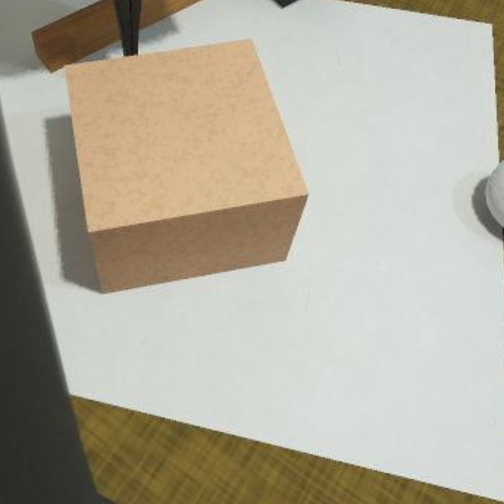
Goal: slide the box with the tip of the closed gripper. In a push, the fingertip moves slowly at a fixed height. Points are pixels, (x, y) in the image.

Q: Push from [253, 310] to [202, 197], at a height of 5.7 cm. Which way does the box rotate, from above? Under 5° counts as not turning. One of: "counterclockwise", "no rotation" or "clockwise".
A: no rotation

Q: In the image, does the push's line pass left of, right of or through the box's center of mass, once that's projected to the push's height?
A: Through it

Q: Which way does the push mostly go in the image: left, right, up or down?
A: up
